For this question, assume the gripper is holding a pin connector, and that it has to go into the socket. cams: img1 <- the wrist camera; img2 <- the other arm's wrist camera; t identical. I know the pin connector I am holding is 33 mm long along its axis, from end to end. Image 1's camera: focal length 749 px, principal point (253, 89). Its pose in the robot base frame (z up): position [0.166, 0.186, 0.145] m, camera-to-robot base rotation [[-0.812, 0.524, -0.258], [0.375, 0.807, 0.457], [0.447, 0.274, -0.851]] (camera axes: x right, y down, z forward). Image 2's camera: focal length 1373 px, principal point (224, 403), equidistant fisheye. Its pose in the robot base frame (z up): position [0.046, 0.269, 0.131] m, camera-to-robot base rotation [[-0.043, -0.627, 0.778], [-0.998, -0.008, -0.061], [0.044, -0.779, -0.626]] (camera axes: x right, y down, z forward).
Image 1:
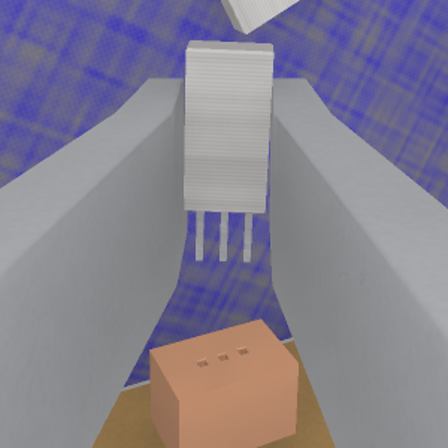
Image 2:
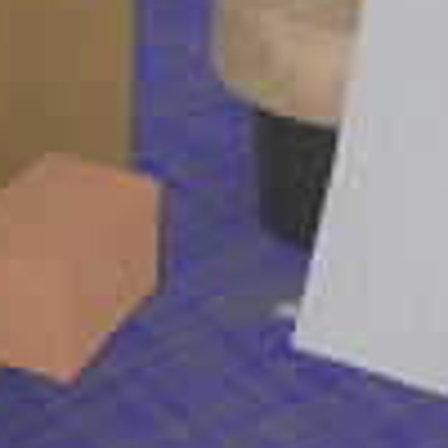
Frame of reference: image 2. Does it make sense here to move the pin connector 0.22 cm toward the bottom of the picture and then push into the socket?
No. Twist the pin connector 27° counterclockwise, as seen from its rear end. Then make that move, and guide it straight in.
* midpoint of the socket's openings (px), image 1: (223, 356)
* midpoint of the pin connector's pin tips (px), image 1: (223, 259)
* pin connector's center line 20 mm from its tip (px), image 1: (227, 133)
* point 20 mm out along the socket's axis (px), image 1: (224, 242)
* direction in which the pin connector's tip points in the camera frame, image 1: [-0.04, 0.95, 0.32]
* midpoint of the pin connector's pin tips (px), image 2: (289, 305)
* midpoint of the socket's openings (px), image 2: (114, 278)
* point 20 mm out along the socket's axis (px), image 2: (298, 331)
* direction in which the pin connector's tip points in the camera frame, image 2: [-0.91, -0.26, 0.32]
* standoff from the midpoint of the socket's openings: 1.85 cm
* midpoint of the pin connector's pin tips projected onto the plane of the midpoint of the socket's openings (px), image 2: (119, 257)
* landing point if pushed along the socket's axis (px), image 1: (221, 365)
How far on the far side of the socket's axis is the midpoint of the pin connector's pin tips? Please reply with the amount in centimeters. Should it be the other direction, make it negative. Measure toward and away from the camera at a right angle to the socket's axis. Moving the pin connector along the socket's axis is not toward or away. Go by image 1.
-0.22
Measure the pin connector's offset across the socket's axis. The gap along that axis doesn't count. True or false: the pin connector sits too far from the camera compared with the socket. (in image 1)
False
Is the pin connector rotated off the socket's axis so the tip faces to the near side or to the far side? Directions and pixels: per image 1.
far side
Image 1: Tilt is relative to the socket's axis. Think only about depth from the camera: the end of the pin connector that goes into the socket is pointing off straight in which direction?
Away from the camera
